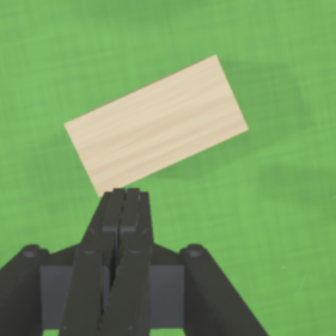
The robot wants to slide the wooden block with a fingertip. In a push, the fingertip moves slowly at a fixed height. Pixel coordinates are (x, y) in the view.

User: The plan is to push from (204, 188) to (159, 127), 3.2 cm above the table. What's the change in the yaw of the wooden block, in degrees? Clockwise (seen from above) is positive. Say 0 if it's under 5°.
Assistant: 0

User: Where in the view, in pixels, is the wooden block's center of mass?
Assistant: (156, 121)

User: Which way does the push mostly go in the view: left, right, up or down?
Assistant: up
